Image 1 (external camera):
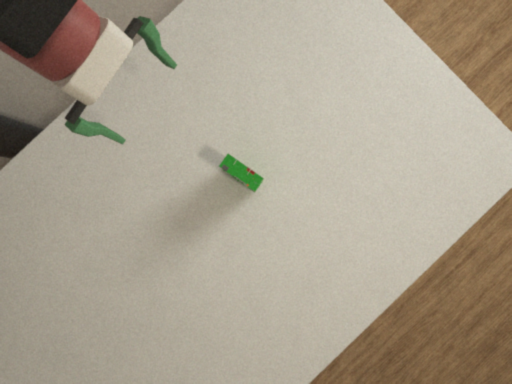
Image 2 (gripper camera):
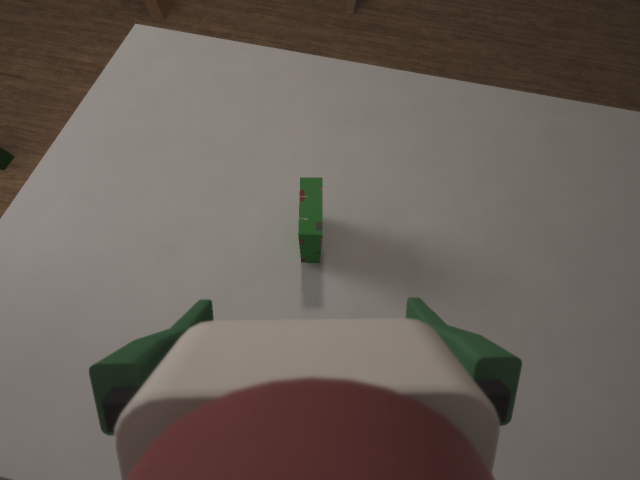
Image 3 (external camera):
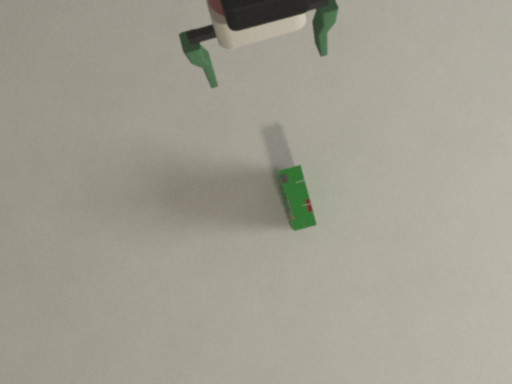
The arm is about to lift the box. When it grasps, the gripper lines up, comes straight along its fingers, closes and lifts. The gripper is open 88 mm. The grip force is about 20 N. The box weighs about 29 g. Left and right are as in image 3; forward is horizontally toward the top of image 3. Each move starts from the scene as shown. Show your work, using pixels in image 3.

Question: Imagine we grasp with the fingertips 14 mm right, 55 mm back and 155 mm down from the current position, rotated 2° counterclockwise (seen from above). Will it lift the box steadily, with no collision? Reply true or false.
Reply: Open fingertips: [238, 158] and [318, 131]
Their height above the table: 36 mm
Way in: clear.
Between the pads: nothing. They close 24 mm to the side of it.
Answer: false

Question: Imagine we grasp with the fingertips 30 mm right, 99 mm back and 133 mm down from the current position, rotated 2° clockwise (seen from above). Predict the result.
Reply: Open fingertips: [252, 197] and [336, 176]
Their height above the table: 59 mm
Way in: clear.
The fingers overlap it by 34 mm from their tips.
Width at the pads: 21 mm
Once gripped, the pads press on it head-on.
Weight: about 29 g
Center of mass: [295, 198]
The pads can hold that.
Answer: It's held firmly, and lifts cleanly.

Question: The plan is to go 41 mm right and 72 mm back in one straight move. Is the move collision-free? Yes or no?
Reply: Path of the gripper's tip: [266, 64] to [315, 149]
Height above the table: 191 mm to 191 mm
Nothing is in the way.
Answer: Yes
